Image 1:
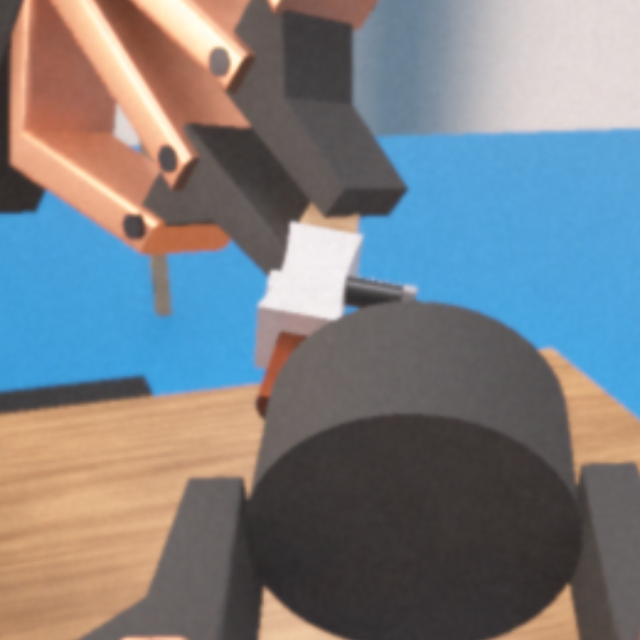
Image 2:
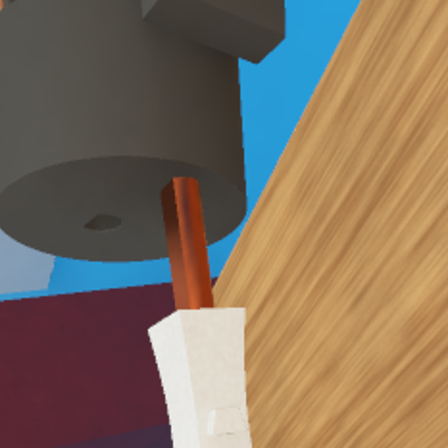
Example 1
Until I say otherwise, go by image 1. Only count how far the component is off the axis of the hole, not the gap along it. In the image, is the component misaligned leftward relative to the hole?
Yes

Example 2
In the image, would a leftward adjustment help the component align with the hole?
No

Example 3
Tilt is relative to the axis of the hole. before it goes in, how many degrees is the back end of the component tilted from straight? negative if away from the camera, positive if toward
-5°

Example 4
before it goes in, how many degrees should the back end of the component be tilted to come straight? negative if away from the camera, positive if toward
+5°

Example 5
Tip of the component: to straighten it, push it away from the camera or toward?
Away

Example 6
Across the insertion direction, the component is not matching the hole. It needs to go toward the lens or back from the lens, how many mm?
Toward the lens, 3.1 mm.

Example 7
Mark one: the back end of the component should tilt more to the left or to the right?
left

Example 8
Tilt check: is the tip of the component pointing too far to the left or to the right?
left

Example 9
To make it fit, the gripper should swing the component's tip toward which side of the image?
Right
